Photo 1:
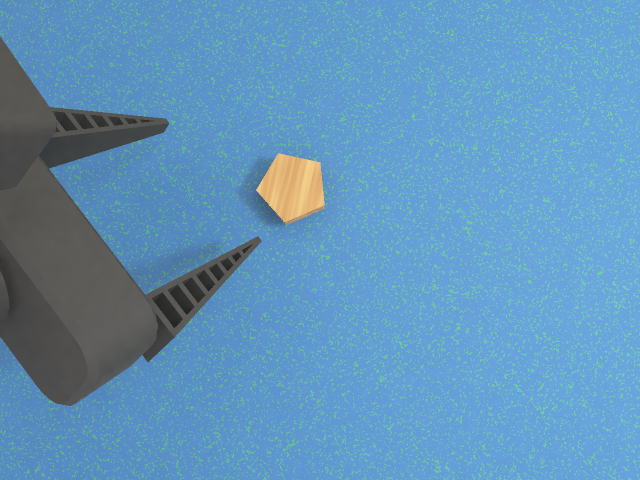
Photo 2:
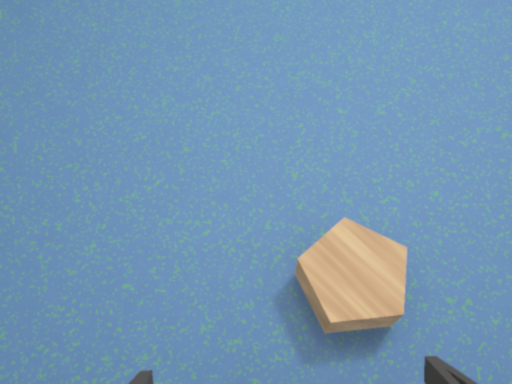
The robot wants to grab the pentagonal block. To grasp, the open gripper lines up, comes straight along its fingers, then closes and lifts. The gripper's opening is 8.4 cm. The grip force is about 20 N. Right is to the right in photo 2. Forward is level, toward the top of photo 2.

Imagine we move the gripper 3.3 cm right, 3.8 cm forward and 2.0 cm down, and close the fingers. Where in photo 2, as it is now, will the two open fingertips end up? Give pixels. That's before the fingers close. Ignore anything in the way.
(260, 283) and (474, 273)

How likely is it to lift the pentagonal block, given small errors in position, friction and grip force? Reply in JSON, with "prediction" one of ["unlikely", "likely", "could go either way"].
{"prediction": "likely"}
